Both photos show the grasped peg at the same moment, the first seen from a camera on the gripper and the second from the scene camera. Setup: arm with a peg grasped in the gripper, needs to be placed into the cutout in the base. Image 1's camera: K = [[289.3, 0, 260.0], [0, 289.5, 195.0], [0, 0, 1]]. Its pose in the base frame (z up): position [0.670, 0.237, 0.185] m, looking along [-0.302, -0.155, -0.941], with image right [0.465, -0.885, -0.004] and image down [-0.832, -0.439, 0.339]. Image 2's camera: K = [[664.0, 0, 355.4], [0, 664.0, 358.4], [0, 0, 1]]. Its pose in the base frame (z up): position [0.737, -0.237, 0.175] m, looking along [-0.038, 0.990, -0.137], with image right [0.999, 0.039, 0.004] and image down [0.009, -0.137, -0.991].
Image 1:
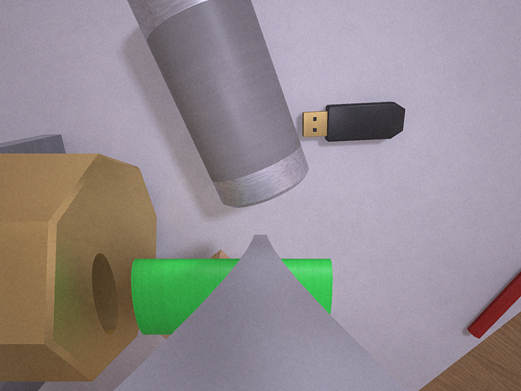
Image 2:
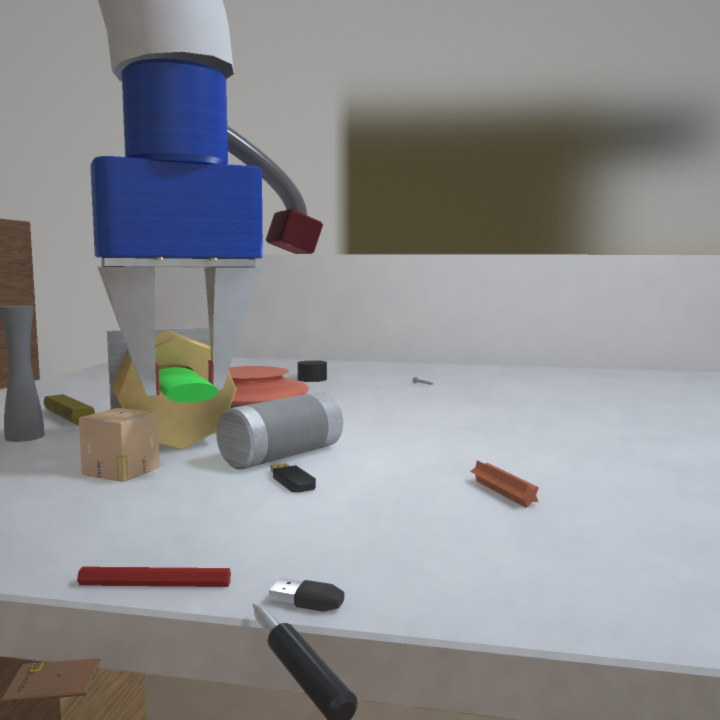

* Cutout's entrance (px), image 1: [106, 295]

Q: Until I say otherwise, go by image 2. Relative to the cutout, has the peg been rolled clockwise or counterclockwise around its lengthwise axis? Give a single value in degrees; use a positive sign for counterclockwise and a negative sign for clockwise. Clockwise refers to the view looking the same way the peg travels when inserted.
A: 0.0
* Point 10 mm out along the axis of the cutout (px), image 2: [172, 375]
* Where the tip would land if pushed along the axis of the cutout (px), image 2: [168, 373]

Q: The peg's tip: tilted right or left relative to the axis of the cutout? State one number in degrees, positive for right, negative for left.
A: 0.1
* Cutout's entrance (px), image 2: [170, 373]

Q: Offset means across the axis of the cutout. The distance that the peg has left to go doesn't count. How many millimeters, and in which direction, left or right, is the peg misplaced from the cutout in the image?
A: 0.8 mm, left

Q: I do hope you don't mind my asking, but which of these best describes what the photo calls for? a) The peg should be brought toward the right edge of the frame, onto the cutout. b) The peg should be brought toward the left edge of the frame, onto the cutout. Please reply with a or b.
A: a
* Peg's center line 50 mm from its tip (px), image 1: [271, 298]
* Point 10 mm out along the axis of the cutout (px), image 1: [132, 295]
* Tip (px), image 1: [140, 298]
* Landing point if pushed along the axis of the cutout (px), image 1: [105, 297]
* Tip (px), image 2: [172, 375]

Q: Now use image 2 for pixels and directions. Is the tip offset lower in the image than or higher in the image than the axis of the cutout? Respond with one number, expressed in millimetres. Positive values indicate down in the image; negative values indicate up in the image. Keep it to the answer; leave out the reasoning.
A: -0.6
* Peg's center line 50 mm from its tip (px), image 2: [185, 387]
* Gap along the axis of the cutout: 13.4 mm
